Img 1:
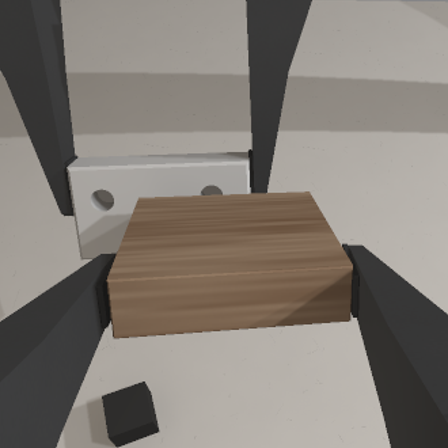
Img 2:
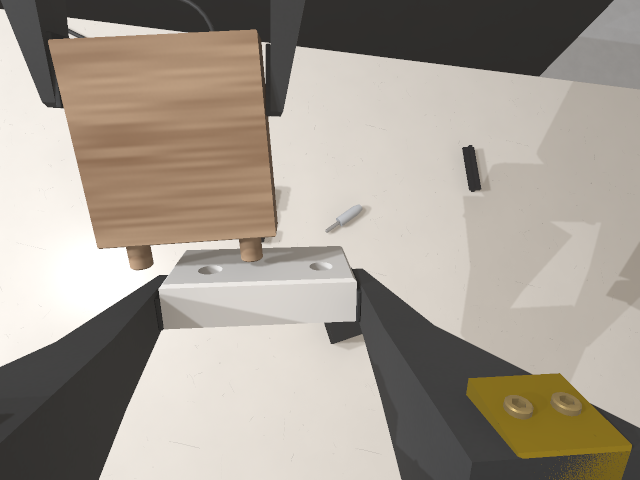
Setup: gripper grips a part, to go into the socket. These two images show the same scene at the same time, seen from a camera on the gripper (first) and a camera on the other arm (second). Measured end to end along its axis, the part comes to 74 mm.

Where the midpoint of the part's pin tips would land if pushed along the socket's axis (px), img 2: [198, 266]
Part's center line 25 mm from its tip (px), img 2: [186, 195]
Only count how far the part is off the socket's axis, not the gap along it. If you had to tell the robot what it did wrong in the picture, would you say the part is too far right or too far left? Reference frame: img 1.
I'd say it's too far right.
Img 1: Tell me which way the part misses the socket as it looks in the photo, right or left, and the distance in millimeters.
Right, 25.0 millimeters
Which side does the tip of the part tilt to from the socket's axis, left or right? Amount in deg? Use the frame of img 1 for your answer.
2.9° left
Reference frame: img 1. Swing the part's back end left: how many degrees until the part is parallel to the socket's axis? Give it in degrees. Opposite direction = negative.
2.9
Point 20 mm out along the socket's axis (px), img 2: [263, 214]
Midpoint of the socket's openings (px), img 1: [157, 198]
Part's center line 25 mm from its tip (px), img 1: [228, 230]
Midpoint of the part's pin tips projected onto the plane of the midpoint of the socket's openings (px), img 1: [225, 205]
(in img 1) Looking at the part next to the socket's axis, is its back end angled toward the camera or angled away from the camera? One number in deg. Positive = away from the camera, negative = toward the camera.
-1.0
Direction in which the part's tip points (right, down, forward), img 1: [-0.16, -0.32, 0.94]
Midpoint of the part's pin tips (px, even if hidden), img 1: [225, 206]
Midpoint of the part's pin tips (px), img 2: [197, 262]
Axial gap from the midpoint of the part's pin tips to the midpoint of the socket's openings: 1.4 mm
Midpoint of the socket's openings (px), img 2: [266, 268]
